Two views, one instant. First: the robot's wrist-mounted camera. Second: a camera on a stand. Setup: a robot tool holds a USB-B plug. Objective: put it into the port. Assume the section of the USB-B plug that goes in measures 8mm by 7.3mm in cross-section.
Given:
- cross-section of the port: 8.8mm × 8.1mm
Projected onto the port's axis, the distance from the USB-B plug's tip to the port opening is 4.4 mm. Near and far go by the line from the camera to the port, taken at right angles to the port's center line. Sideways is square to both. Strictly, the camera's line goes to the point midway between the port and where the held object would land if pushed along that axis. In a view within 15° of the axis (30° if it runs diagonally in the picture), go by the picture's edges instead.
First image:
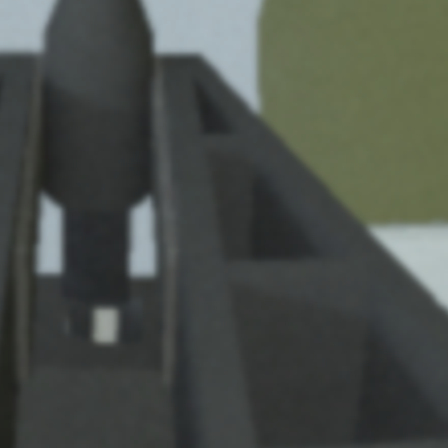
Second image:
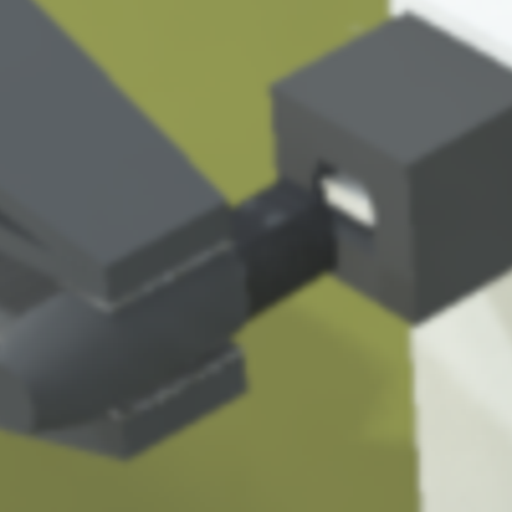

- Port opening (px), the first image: (105, 319)
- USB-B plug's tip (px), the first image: (95, 285)
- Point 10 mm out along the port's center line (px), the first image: (106, 245)
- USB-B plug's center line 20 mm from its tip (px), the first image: (97, 127)
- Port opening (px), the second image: (342, 206)
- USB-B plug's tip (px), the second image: (308, 218)
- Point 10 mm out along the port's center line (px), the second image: (262, 252)
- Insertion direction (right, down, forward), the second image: [0.69, -0.36, 0.63]
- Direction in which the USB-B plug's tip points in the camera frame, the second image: [0.67, -0.37, 0.64]
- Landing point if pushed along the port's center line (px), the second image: (344, 198)
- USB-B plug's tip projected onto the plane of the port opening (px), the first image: (95, 317)
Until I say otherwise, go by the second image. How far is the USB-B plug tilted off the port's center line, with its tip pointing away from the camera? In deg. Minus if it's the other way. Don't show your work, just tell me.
1.2
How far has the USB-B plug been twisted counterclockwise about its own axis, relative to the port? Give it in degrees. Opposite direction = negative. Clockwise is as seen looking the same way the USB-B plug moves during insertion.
1.8
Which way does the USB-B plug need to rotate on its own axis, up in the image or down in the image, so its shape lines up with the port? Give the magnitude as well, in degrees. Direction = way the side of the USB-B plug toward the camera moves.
1.8° down
